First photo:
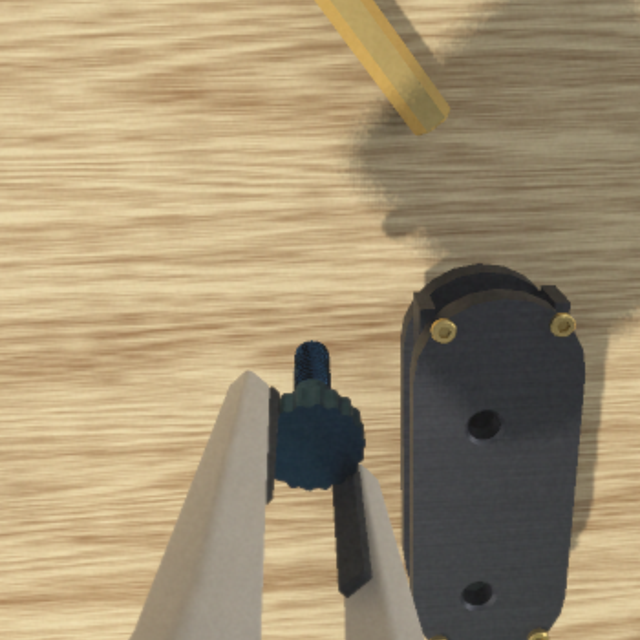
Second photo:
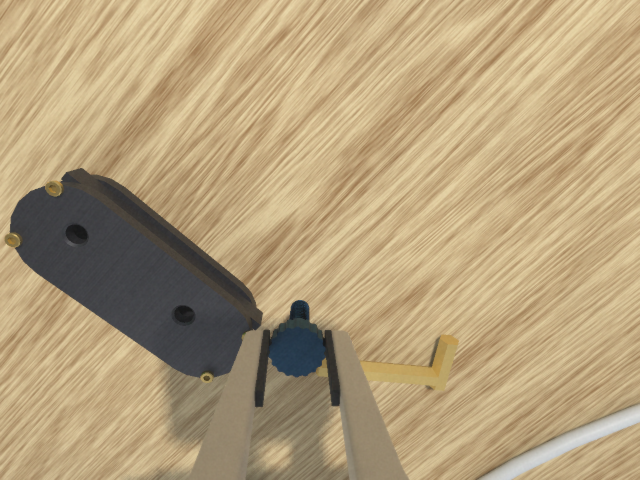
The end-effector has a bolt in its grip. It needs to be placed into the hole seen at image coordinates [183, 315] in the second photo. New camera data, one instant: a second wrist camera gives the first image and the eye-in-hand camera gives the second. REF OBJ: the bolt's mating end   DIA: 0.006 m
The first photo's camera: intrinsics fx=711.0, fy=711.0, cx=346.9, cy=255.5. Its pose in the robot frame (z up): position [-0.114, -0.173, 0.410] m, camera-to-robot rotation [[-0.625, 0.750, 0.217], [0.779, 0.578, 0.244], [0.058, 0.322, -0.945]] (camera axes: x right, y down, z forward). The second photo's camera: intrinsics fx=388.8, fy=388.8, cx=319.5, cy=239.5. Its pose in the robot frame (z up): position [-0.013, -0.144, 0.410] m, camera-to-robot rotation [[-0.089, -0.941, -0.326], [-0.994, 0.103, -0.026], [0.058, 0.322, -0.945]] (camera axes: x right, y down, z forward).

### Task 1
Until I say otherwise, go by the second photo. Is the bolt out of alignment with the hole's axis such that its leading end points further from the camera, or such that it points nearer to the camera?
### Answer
further

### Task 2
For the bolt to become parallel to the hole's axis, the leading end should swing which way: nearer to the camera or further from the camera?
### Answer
nearer

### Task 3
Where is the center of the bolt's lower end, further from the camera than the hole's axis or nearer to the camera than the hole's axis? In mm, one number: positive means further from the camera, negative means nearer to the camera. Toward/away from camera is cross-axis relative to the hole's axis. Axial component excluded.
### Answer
-19

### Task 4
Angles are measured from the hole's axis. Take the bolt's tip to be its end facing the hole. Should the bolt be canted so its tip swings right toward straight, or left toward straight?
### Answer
Left

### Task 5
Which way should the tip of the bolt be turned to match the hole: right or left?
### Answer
Left
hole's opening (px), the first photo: (485, 427)
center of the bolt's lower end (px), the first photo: (311, 355)
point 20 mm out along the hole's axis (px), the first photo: (513, 493)
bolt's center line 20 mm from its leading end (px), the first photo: (312, 426)
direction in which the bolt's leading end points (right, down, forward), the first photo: [-0.05, -0.38, 0.92]
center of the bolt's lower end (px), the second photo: (300, 308)
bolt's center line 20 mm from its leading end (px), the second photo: (297, 342)
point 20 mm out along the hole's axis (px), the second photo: (164, 350)
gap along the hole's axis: 11 mm
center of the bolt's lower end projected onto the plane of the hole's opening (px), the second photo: (299, 292)
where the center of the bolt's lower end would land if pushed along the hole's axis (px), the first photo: (311, 328)

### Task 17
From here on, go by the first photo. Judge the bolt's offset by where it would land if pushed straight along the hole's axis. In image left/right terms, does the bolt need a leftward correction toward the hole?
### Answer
No

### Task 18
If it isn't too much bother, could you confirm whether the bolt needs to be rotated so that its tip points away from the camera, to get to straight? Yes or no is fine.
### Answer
Yes
